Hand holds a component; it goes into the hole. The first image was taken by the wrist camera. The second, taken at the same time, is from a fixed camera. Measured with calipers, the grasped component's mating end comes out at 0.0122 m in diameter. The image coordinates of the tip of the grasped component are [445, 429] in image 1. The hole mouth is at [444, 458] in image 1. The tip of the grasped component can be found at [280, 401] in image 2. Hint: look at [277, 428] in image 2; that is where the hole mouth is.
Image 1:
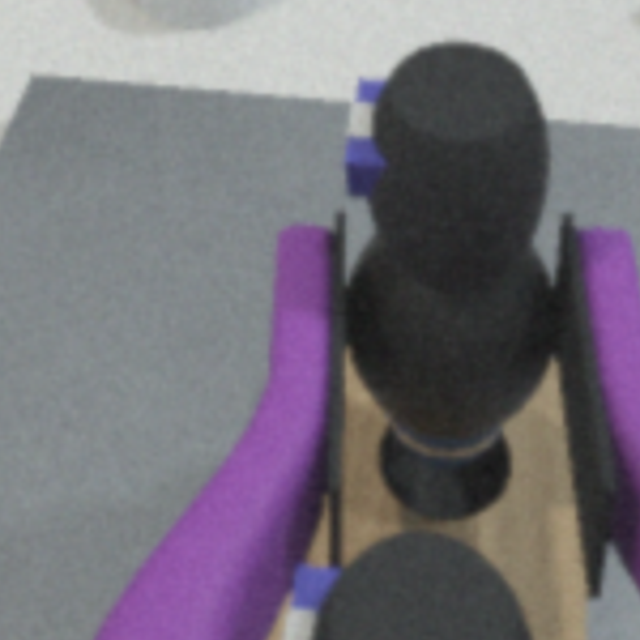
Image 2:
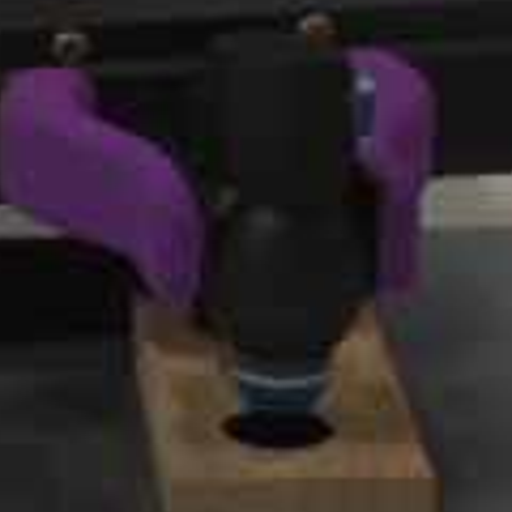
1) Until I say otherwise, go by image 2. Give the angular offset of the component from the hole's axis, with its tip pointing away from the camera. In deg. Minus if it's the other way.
-1.0
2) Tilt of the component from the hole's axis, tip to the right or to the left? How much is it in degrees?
0.3° left
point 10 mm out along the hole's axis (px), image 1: [448, 395]
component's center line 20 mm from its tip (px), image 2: [285, 254]
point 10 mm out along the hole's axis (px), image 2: [280, 357]
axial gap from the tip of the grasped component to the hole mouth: 4 mm
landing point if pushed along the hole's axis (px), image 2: [279, 430]
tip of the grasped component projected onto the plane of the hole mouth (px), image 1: [443, 454]
